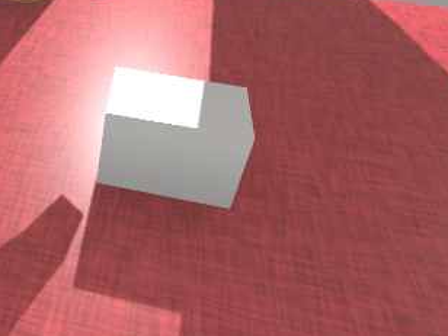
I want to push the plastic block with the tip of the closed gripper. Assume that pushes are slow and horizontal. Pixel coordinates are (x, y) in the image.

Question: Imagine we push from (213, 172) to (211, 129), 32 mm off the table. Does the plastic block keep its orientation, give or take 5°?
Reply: No
